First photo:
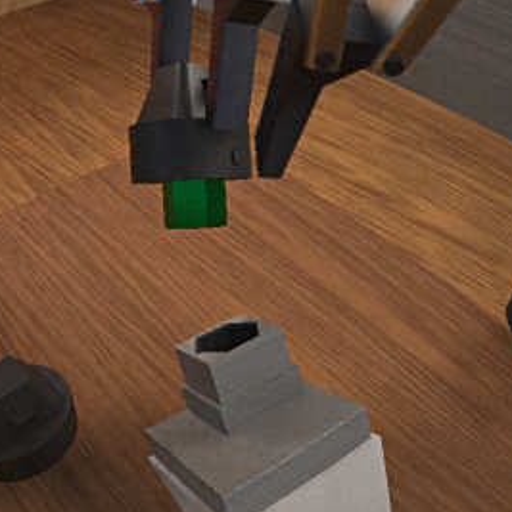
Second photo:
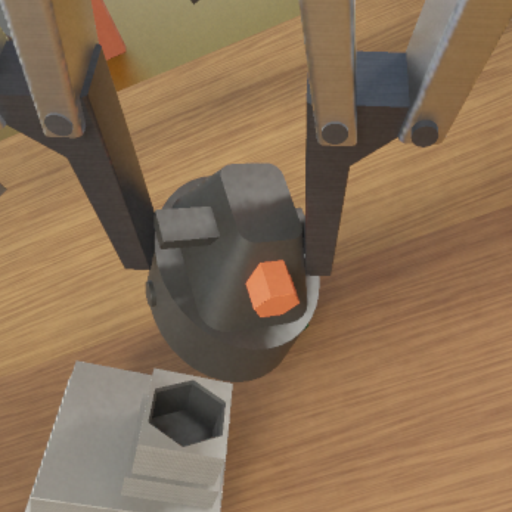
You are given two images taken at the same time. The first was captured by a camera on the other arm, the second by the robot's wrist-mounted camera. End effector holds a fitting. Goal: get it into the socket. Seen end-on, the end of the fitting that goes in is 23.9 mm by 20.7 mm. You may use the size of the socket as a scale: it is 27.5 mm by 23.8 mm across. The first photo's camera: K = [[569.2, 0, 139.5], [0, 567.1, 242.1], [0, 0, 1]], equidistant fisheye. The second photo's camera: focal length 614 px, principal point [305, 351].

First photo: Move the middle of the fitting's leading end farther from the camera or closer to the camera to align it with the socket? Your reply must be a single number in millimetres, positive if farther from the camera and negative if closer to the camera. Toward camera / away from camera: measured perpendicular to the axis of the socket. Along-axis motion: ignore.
0.1
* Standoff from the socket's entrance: 45.5 mm
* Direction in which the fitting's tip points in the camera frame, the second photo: [-0.31, 0.42, 0.86]
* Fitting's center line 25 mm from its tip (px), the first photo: [192, 160]

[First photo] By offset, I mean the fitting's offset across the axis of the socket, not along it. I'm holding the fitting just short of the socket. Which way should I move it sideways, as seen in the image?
Left.
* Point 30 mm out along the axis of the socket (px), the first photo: [204, 266]

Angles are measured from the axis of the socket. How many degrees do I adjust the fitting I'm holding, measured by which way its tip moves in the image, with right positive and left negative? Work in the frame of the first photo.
14°
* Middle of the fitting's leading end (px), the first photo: [195, 227]

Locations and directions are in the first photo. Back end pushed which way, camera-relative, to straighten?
Toward the camera.
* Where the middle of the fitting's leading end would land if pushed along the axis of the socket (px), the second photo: [186, 413]
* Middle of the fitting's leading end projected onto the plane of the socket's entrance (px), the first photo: [229, 336]
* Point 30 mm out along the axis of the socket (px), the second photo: [205, 357]
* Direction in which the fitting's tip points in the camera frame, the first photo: [0.06, 1.00, 0.07]

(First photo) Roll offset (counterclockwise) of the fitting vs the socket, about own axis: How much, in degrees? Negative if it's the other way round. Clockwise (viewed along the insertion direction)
23
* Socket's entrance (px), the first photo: [226, 337]
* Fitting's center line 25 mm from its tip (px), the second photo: [229, 283]
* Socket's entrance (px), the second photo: [188, 411]
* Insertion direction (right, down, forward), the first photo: [0.31, 0.93, 0.18]
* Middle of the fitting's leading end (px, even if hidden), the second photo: [212, 326]

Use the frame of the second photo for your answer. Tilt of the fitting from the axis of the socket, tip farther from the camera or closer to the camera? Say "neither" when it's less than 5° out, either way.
Farther

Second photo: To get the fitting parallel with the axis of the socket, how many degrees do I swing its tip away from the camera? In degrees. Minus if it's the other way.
-16
